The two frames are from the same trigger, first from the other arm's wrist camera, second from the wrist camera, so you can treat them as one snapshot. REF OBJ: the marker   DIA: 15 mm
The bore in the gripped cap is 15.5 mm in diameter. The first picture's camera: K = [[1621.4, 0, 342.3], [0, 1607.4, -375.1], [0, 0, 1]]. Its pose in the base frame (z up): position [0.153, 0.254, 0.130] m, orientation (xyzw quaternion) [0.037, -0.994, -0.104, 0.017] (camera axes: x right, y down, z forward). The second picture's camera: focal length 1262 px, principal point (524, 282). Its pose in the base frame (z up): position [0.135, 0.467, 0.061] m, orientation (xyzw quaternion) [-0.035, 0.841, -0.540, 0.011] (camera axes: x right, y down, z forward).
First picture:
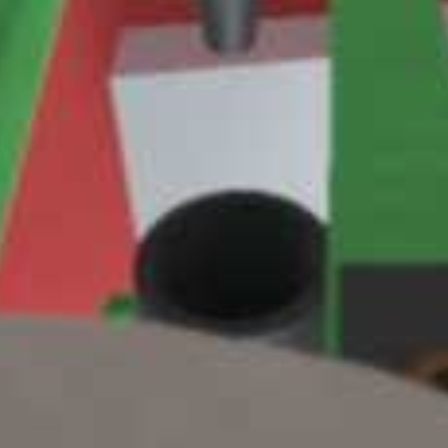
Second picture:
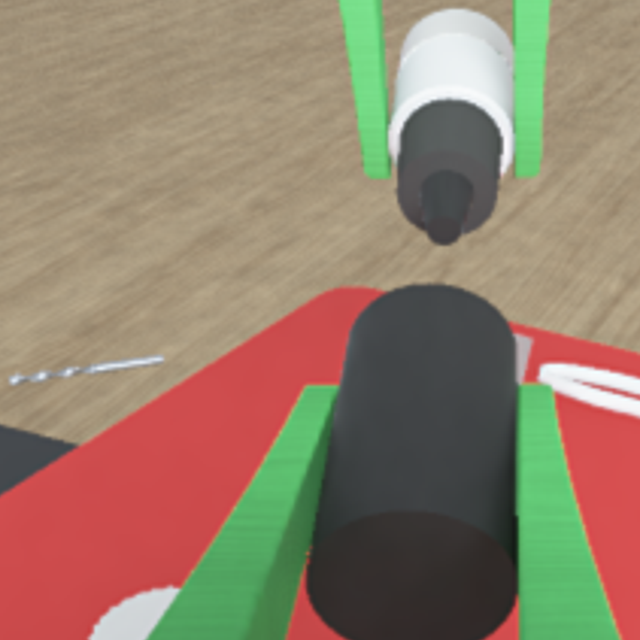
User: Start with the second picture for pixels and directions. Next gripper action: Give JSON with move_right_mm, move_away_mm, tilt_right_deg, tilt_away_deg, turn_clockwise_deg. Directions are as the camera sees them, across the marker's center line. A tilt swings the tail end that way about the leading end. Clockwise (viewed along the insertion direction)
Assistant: {"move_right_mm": 0.1, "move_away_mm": -0.4, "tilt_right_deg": 0, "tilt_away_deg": 0, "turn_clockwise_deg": 0}
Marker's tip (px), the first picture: (230, 40)
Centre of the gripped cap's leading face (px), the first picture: (235, 257)
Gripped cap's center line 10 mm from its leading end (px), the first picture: (238, 339)
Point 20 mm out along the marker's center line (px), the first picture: (236, 221)
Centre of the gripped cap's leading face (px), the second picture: (432, 351)
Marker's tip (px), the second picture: (443, 231)
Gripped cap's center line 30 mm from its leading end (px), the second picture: (415, 550)
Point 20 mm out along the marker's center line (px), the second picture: (435, 324)
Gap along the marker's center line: 25 mm
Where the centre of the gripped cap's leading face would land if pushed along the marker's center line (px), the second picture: (442, 234)
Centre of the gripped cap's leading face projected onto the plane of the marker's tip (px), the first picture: (228, 37)
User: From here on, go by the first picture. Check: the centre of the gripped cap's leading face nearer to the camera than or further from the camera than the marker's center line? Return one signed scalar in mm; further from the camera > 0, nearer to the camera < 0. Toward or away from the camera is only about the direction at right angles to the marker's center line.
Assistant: 0
